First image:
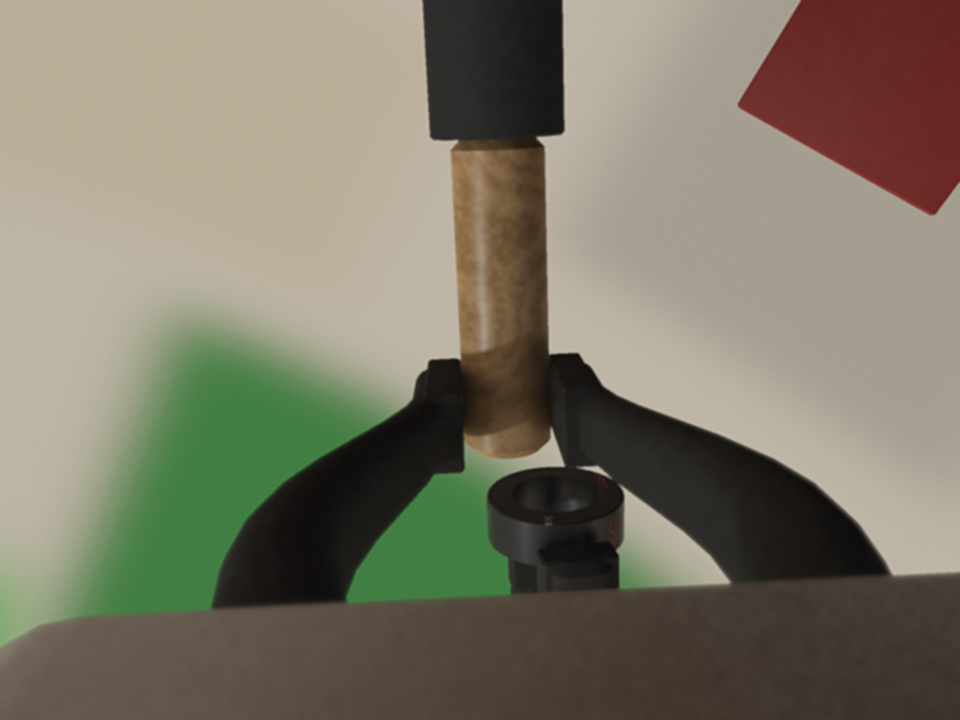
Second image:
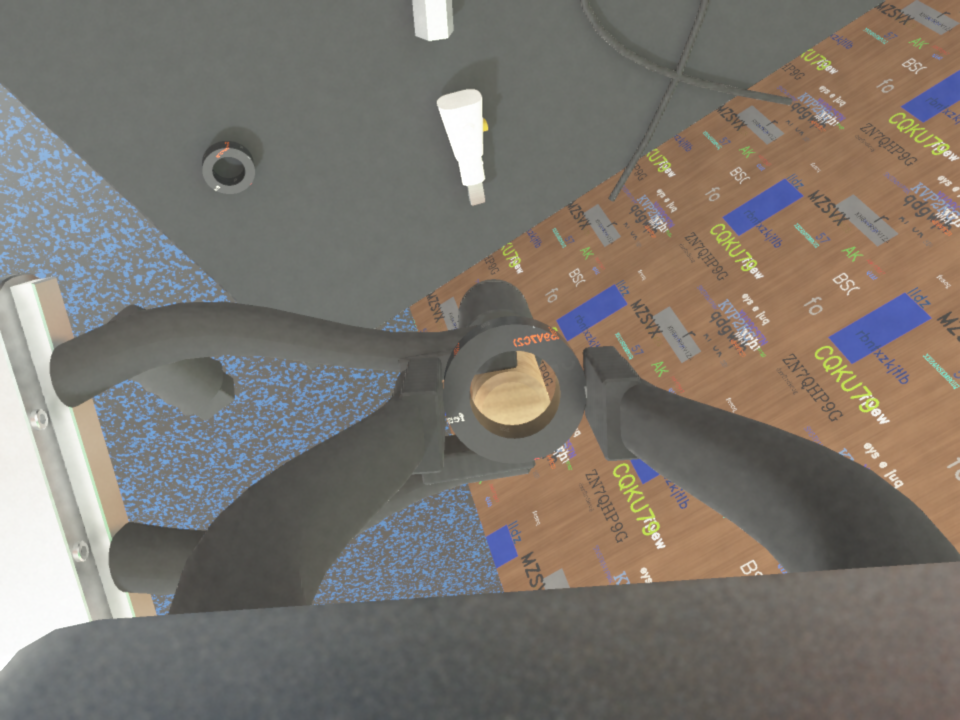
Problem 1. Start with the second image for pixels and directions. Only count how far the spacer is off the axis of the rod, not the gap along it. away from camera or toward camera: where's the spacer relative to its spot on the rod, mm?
toward camera, 10 mm
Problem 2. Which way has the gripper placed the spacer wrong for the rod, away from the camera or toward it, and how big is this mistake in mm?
Toward the camera, 10 mm.
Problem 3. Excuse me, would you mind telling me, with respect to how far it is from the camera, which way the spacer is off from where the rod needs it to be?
Too near the camera
